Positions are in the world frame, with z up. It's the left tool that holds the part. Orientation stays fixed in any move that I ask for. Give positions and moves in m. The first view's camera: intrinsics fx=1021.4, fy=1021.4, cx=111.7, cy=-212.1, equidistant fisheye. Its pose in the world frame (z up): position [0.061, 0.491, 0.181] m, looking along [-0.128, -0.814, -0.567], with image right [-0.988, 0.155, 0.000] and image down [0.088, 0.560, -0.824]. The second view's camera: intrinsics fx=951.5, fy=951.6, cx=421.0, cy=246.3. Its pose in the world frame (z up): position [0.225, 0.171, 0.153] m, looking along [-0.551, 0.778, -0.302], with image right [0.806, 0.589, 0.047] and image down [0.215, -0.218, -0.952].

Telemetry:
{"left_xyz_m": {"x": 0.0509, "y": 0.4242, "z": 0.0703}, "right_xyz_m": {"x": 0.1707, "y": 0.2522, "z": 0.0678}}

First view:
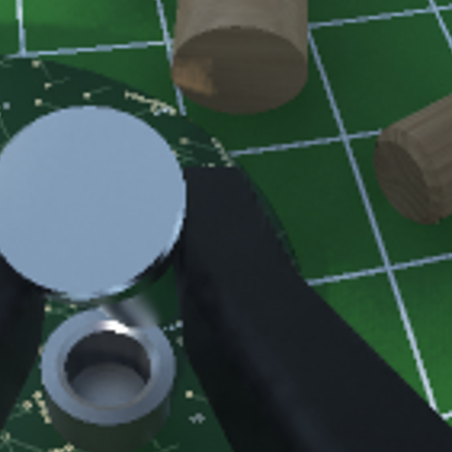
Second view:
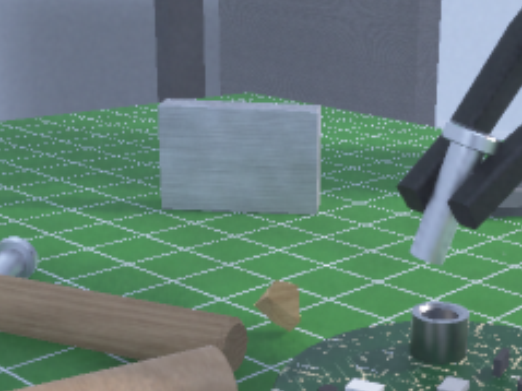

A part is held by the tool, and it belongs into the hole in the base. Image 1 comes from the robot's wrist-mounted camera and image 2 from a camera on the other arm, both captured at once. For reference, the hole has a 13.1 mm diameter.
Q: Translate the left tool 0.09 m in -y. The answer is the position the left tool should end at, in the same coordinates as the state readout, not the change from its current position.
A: {"x": 0.0509, "y": 0.3342, "z": 0.0703}

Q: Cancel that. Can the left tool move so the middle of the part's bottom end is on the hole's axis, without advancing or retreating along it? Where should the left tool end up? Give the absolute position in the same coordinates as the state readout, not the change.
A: {"x": 0.0559, "y": 0.4272, "z": 0.0703}
